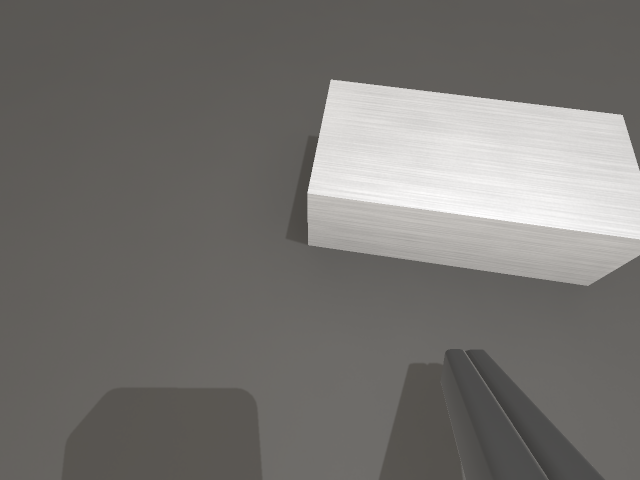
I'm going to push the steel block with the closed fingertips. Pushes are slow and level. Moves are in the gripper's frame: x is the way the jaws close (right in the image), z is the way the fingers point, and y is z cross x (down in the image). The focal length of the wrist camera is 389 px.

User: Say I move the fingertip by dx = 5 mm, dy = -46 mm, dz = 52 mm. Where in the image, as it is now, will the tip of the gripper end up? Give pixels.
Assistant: (444, 175)

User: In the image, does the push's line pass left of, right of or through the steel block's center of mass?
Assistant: Left of it

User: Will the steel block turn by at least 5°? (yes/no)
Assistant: yes

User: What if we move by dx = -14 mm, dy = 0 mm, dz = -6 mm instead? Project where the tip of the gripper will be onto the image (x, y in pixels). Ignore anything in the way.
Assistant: (419, 376)

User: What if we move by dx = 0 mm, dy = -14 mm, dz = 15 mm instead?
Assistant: (451, 298)

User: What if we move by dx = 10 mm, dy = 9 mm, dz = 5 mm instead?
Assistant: (482, 376)

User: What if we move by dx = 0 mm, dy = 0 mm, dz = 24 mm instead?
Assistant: (437, 319)
